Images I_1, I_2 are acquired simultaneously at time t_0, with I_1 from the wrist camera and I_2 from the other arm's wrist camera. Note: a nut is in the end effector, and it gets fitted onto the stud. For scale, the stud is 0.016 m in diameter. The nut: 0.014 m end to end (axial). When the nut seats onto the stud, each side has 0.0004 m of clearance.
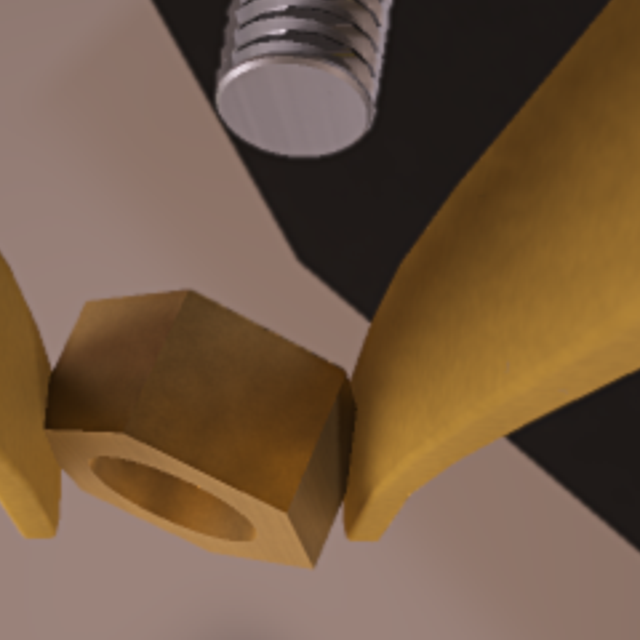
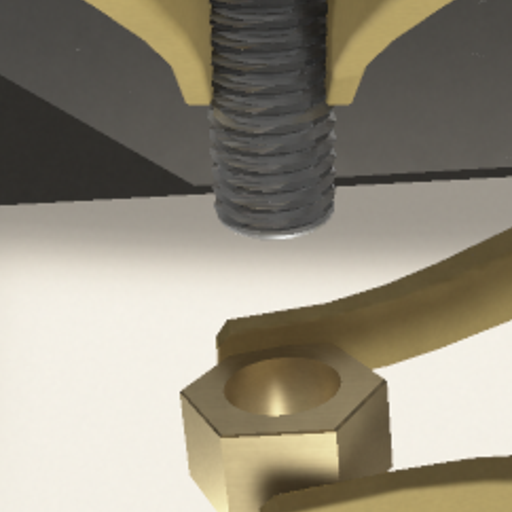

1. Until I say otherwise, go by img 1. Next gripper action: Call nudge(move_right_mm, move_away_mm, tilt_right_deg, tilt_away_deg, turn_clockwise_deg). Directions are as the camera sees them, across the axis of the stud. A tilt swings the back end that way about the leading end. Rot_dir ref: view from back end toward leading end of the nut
nudge(1.8, -0.4, 14, 0, 0)
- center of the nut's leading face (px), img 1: (230, 371)
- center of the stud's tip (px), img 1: (292, 112)
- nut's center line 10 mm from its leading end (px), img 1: (188, 466)
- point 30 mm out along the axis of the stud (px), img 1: (246, 400)
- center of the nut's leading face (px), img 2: (282, 384)
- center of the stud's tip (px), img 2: (275, 210)
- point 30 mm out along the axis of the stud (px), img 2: (281, 389)
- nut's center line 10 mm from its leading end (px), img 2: (288, 448)
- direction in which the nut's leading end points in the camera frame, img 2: [-0.09, -0.97, -0.21]
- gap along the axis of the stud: 27 mm
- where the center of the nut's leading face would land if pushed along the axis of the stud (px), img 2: (276, 217)
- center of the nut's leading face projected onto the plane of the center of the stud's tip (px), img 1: (273, 112)
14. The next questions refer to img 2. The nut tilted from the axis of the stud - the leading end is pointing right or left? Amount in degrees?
left, 3°
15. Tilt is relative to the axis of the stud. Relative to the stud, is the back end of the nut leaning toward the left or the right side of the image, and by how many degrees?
Toward the right side, 3 degrees
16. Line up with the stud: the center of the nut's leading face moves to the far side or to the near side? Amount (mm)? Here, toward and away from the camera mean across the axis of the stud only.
far side, 2 mm
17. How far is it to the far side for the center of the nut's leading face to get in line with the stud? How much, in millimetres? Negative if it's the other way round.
2
